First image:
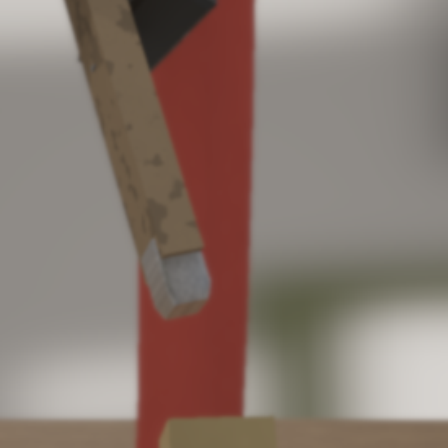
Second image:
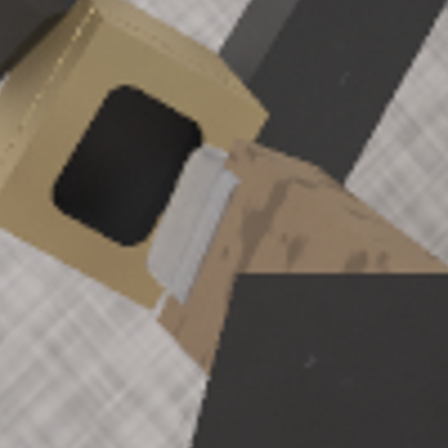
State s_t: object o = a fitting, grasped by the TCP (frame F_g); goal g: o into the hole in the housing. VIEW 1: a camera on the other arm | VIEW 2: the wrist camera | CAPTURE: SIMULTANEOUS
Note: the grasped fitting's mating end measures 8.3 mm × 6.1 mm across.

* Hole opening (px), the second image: (127, 166)
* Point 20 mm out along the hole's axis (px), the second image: (157, 228)
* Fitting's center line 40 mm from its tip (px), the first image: (107, 45)
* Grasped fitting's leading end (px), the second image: (204, 212)
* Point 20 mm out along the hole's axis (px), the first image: (204, 280)
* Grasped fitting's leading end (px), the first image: (186, 309)
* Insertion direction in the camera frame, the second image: [-0.23, -0.02, 0.97]
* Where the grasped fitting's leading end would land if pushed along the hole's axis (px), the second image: (176, 165)

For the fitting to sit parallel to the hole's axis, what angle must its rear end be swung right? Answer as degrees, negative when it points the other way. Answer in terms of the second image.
-12

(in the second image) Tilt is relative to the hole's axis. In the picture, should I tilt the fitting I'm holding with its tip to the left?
No
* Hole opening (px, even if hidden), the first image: (213, 428)

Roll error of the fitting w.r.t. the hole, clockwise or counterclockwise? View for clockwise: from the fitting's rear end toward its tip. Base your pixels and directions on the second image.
Counterclockwise

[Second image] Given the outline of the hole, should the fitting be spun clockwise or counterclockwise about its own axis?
Clockwise

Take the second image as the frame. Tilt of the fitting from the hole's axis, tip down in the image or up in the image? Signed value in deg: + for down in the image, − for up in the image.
-6

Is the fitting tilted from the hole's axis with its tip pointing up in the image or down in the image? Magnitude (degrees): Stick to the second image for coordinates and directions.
Up, 6°
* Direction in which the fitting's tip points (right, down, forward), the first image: [0.28, 0.93, -0.24]
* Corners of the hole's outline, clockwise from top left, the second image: (117, 76), (212, 130), (138, 255), (42, 202)
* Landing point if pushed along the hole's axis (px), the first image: (193, 427)
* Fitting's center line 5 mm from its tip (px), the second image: (231, 237)
